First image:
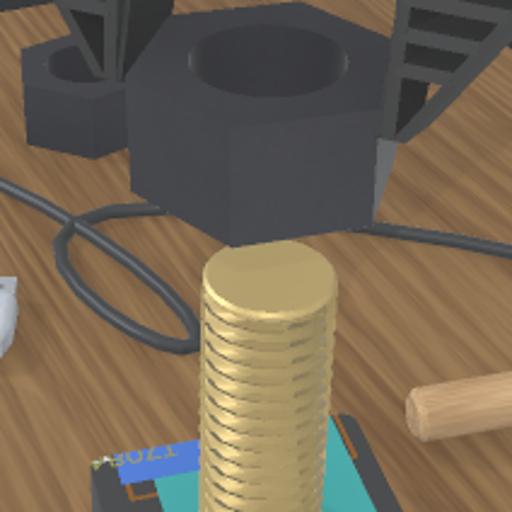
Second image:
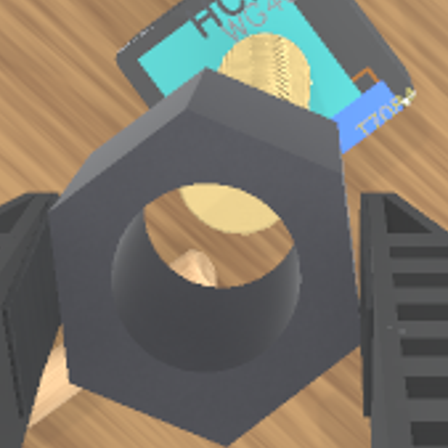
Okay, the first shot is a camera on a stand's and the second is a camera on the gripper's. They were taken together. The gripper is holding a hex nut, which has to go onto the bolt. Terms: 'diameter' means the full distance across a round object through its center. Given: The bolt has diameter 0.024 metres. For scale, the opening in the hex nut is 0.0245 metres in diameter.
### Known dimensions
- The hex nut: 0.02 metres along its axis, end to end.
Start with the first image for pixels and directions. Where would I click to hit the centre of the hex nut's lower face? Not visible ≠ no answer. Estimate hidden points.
(267,174)
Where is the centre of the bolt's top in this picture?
(270,273)
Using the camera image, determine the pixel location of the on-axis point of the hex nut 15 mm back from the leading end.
(268,90)
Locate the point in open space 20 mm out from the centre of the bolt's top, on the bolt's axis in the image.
(273,173)
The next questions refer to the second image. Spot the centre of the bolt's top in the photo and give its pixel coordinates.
(238,172)
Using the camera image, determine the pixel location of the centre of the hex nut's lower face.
(223,208)
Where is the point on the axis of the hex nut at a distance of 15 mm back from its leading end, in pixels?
(211,257)
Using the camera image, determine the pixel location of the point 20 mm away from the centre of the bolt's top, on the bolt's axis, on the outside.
(224,222)
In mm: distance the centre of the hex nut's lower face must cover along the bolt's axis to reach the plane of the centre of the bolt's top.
21.7 mm
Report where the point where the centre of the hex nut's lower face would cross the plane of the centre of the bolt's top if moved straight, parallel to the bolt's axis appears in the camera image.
(239,155)
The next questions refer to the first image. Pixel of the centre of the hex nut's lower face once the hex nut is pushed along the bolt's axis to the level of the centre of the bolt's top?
(263,283)
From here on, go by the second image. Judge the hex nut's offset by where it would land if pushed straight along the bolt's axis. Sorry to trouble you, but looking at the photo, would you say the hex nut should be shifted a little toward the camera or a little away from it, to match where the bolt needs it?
away
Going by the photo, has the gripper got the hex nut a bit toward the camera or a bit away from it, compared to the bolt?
A bit toward the camera, 3.0 mm.
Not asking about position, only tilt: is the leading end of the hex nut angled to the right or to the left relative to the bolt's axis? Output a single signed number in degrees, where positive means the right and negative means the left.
-1
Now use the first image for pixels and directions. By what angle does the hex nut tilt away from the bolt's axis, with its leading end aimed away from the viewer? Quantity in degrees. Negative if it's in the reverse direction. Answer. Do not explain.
-1
